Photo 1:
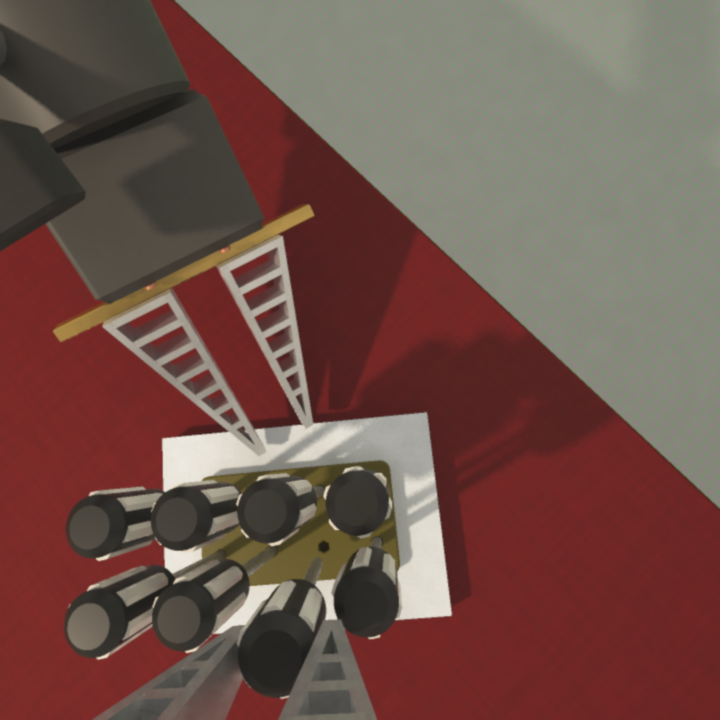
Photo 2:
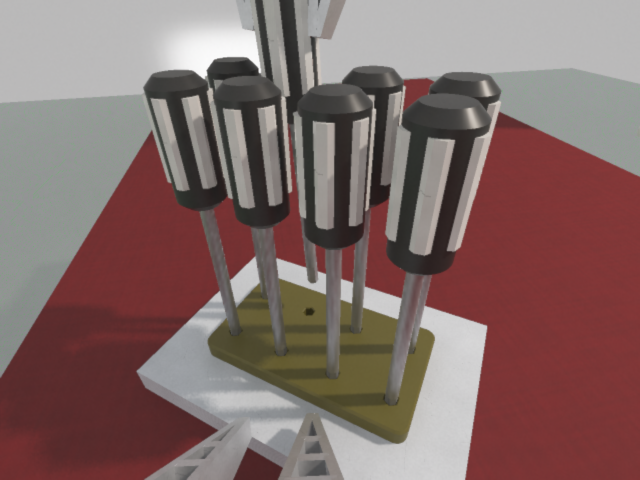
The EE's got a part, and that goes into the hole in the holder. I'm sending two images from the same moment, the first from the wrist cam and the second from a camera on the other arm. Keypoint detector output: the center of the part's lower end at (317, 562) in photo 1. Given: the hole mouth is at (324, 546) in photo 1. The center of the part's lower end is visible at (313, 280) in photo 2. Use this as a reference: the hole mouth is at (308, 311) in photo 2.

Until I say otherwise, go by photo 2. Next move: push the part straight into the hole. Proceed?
No. Tilt the part's back end 3 degrees right, pivoting on its tip. Move the part 2.8 mm left and 3.1 mm closer to the camera. Then push it straight in.
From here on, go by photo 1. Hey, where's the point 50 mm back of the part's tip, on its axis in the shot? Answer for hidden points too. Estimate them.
(306, 587)
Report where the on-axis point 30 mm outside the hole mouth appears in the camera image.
(315, 557)
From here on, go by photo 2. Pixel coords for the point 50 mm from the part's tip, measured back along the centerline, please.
(303, 187)
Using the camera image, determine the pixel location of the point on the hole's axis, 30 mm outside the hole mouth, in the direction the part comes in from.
(306, 266)
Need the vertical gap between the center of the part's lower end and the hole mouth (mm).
18.1 mm
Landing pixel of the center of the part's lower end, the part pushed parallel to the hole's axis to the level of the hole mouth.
(314, 306)
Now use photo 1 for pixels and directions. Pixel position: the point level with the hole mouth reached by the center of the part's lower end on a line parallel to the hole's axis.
(322, 555)
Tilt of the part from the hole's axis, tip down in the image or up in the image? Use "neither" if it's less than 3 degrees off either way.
neither
